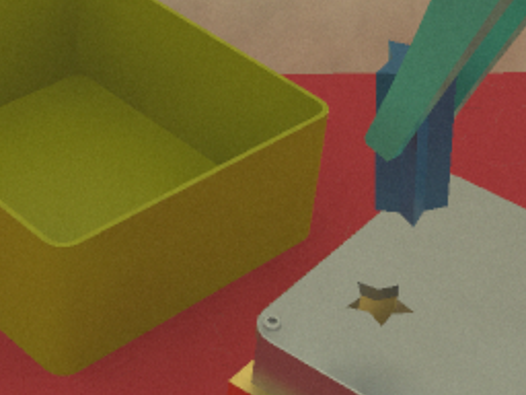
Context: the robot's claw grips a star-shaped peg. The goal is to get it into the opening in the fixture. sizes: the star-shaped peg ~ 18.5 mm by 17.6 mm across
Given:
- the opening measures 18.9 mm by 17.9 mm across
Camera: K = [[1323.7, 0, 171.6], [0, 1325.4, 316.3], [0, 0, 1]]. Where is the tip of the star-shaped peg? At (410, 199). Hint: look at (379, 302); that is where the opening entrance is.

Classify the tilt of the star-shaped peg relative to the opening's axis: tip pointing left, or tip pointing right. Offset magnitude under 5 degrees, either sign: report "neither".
Right
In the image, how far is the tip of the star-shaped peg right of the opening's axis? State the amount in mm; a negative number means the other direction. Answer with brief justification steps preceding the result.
Tip at (410, 199), opening at (379, 302)
Gap along the axis ≈ 37.5 mm
Pushed straight in, it lands at (386, 306)
Its miss has a component of 7.7 px right
Scale that way ≈ 3.64 px/mm
Offset = 7.7 / 3.64 = 2.1 mm
Final answer: 2.1
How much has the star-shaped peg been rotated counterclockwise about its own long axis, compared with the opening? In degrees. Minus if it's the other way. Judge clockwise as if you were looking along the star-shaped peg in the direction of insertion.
2
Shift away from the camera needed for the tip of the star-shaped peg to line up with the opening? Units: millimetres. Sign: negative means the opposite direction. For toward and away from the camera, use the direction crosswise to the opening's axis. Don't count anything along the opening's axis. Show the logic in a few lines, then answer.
Tip at (410, 199), opening at (379, 302)
Gap along the axis ≈ 37.5 mm
Pushed straight in, it lands at (386, 306)
Its miss has a component of 2.7 px toward the camera
Scale that way ≈ 2.36 px/mm
Offset = 2.7 / 2.36 = 1.1 mm
Final answer: 1.1
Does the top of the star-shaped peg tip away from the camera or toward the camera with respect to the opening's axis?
Toward
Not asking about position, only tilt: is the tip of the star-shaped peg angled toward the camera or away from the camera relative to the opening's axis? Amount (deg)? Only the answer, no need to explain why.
Away, 11 degrees
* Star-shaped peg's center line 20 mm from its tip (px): (412, 144)
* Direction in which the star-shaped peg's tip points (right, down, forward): [0.11, 0.61, 0.78]
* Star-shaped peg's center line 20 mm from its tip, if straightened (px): (424, 135)
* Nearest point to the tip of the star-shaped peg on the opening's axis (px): (402, 195)
